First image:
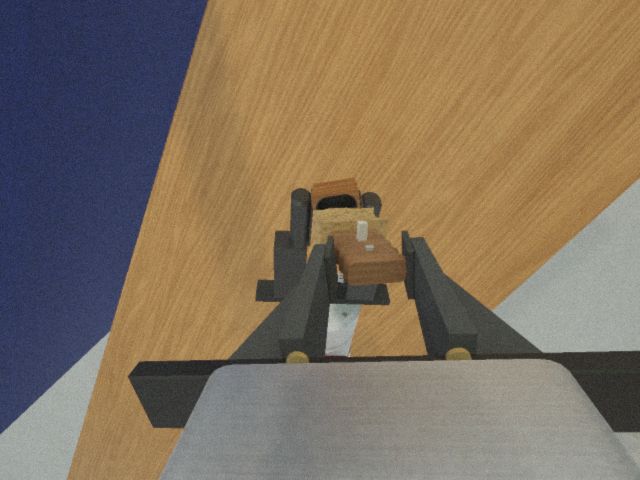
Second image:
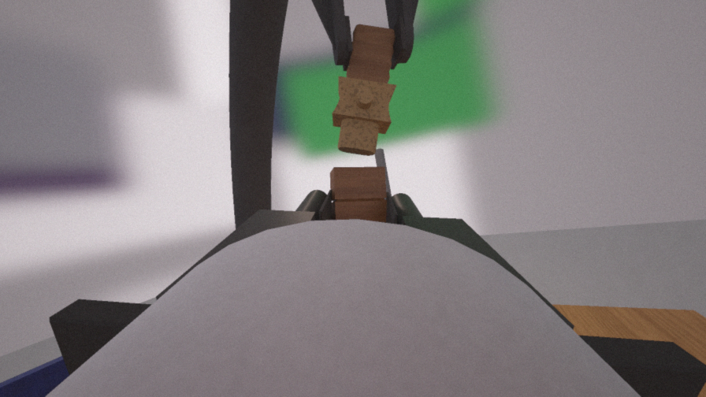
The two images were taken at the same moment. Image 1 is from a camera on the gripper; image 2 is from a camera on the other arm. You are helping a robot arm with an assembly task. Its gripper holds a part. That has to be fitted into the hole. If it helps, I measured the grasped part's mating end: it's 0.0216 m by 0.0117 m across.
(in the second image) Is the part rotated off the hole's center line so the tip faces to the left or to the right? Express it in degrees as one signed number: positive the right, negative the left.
-11
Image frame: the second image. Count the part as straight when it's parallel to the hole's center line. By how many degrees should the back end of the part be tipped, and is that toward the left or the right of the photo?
11°, toward the left.
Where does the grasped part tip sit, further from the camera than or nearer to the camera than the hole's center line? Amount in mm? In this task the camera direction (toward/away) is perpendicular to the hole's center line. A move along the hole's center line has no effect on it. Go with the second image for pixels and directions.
Nearer, 3 mm
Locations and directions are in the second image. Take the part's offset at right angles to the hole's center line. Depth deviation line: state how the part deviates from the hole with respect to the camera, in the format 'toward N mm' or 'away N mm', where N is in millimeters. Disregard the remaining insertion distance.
toward 3 mm
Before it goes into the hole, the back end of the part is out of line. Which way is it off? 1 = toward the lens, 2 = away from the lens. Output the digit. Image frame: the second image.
2
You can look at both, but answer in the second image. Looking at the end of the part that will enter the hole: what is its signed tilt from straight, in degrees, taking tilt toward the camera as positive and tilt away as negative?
3°
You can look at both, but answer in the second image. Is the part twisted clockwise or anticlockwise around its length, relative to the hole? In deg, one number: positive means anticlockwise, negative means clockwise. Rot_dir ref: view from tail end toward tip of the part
-9
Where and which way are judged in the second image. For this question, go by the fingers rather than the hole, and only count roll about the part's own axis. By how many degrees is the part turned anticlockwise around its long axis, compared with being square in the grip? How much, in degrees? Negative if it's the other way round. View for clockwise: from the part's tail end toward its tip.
-7
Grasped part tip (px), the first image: (337, 217)
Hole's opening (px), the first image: (336, 207)
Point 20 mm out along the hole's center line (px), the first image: (337, 218)
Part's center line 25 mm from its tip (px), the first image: (347, 231)
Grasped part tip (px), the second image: (356, 151)
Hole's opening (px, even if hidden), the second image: (356, 169)
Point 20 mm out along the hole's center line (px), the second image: (354, 135)
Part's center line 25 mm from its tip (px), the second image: (362, 109)
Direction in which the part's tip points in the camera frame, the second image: [-0.15, 0.98, -0.10]
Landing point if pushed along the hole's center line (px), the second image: (357, 168)
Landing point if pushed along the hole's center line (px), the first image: (337, 212)
